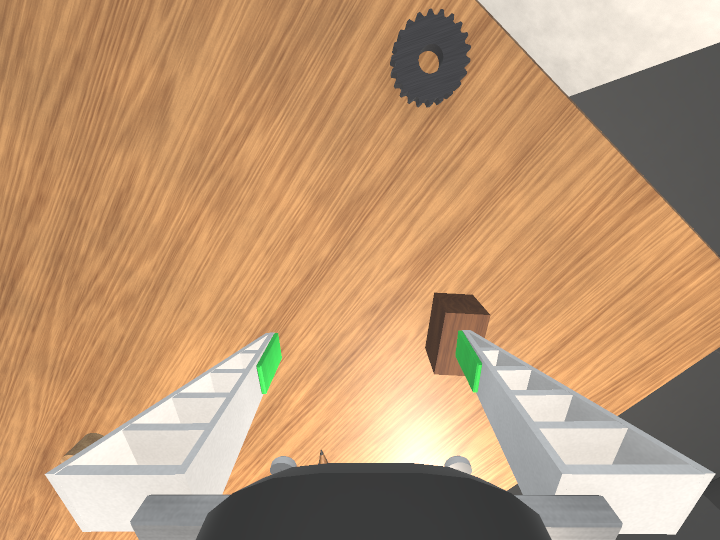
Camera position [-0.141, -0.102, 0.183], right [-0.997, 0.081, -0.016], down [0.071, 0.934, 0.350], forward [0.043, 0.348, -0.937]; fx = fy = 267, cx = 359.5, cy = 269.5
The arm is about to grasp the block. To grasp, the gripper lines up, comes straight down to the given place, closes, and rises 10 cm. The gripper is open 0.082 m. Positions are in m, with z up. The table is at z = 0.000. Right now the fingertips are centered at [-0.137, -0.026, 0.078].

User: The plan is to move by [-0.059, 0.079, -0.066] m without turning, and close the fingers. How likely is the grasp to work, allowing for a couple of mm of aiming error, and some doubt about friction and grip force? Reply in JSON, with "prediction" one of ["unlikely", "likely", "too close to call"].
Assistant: {"prediction": "unlikely"}

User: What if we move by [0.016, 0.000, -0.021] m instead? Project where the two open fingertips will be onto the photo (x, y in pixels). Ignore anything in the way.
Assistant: [262, 323] and [413, 321]

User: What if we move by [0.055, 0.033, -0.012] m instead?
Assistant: [202, 385] and [347, 384]

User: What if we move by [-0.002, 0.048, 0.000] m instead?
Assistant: [300, 420] and [455, 419]

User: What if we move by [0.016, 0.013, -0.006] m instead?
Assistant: [257, 361] and [418, 360]

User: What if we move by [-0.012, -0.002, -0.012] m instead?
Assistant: [309, 325] and [471, 323]

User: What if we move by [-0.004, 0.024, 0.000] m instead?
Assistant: [297, 384] and [463, 383]

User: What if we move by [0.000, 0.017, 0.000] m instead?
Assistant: [286, 373] and [454, 371]
